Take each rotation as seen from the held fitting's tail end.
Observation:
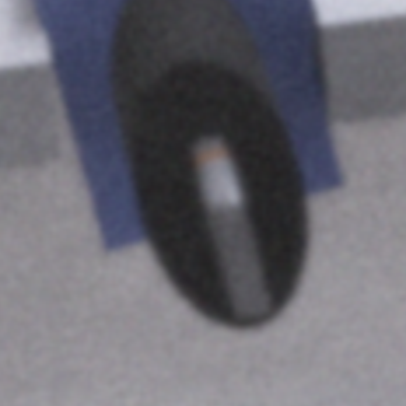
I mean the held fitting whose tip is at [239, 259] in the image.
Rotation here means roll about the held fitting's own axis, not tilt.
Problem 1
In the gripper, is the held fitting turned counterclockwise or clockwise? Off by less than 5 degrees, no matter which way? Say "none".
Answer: clockwise
